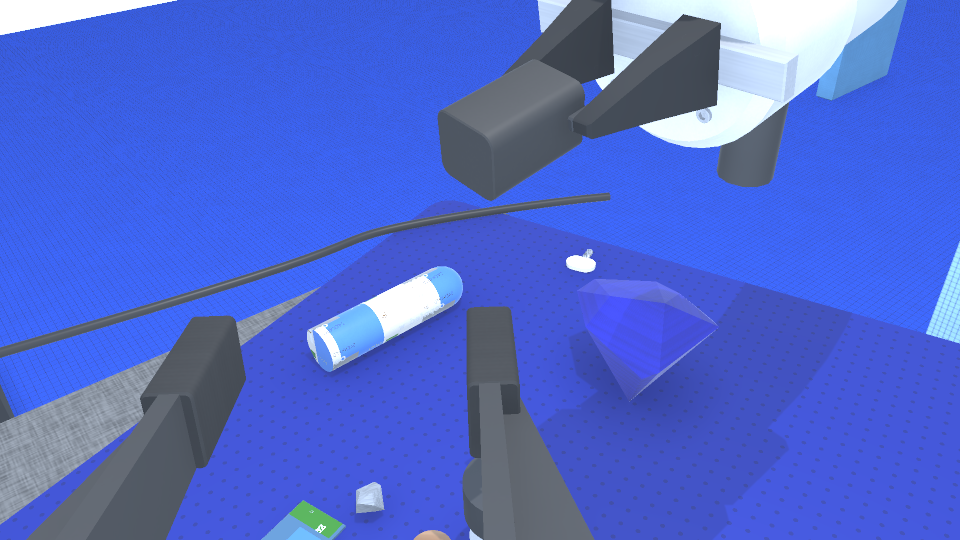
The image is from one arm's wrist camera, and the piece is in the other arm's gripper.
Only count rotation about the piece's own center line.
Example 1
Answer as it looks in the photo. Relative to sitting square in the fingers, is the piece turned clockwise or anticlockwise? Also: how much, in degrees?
clockwise, 8°
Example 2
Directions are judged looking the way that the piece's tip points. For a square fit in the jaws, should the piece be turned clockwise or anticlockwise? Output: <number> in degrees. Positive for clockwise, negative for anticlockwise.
+8
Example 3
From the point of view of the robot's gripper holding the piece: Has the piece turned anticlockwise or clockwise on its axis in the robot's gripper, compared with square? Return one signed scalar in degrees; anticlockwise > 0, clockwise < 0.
+8
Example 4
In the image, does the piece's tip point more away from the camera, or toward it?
toward
